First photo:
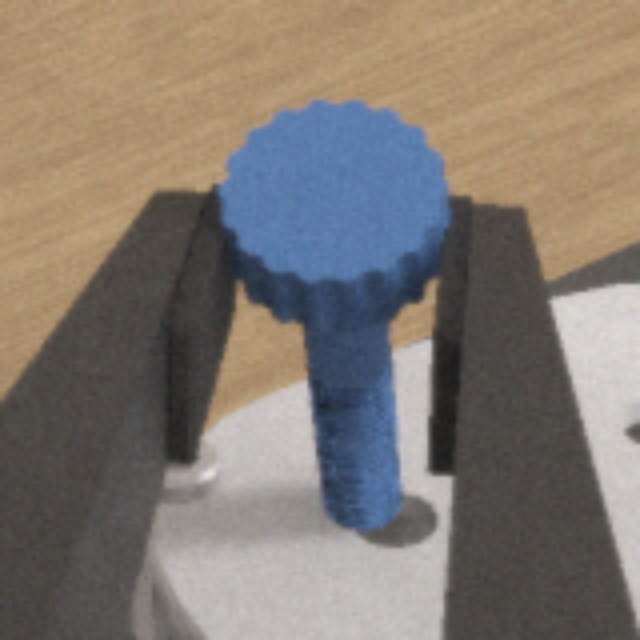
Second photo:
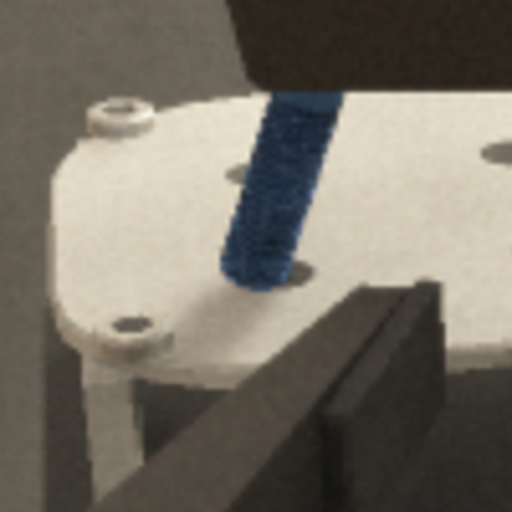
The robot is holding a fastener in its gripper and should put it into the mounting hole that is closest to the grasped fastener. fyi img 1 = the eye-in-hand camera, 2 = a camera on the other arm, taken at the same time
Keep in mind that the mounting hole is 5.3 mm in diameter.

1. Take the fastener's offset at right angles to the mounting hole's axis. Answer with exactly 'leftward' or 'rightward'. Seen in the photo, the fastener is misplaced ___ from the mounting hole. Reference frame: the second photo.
leftward

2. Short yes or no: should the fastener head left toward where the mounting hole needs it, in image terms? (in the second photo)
No

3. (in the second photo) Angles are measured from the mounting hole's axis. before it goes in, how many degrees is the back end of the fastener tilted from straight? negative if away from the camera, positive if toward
+12°

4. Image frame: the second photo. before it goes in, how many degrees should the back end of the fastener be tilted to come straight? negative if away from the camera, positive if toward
-12°

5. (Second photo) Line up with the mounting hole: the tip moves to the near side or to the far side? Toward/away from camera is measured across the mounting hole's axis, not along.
far side

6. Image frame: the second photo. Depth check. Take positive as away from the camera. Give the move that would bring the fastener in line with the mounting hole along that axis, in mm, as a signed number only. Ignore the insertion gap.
+1.3

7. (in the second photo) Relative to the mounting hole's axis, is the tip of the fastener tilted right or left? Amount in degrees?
left, 17°
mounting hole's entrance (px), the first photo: (395, 519)
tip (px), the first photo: (362, 497)
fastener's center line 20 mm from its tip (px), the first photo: (344, 311)
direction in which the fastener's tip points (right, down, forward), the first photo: [0.02, 0.63, 0.78]
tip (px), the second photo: (252, 272)
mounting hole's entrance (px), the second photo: (278, 274)
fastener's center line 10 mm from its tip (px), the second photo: (287, 159)
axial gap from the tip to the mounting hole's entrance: 1.0 mm
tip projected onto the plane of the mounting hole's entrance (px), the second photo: (253, 284)
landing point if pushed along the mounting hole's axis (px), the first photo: (362, 510)

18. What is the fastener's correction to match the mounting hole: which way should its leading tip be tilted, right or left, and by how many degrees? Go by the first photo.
Left, 3 degrees

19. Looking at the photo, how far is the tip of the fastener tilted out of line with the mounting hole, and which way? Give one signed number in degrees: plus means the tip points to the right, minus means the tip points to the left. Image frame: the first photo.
3°
